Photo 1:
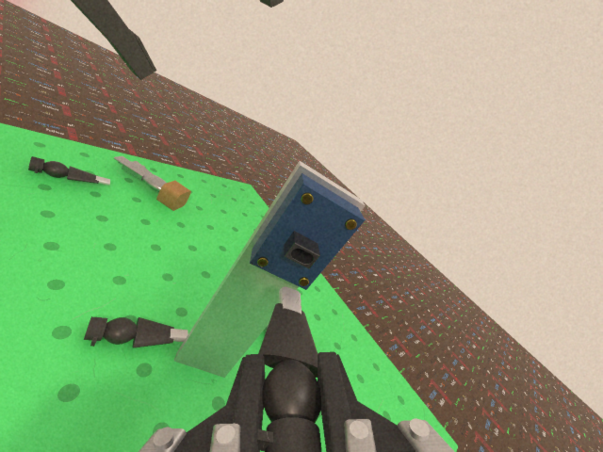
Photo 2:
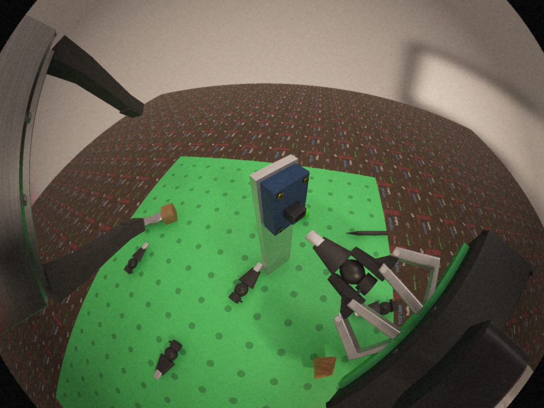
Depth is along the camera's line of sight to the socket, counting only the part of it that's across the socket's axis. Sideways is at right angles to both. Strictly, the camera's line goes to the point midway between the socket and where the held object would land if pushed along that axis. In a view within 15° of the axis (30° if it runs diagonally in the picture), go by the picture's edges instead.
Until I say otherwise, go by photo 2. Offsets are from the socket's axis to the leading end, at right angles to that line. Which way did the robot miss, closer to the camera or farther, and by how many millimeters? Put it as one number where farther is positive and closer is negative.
+13 mm

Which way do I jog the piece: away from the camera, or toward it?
toward

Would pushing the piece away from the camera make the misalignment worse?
Yes

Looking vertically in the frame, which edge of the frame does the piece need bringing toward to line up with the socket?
The top edge

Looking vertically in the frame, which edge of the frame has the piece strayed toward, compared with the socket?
The bottom edge

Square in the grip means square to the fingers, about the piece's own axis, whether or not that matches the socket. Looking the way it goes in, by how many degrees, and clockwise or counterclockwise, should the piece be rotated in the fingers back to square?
It should be rotated 26° counterclockwise back to square.

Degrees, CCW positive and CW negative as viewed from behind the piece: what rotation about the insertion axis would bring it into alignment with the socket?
-6°

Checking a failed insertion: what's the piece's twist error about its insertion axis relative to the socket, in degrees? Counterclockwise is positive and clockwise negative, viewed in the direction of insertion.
6°
